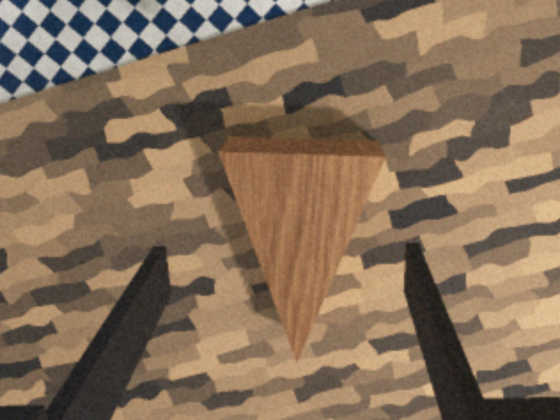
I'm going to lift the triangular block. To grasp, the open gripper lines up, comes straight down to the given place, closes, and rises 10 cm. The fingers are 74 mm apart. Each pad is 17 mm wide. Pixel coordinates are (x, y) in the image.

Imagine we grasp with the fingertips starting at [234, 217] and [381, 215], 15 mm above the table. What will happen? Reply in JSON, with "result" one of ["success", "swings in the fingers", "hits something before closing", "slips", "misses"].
{"result": "success"}
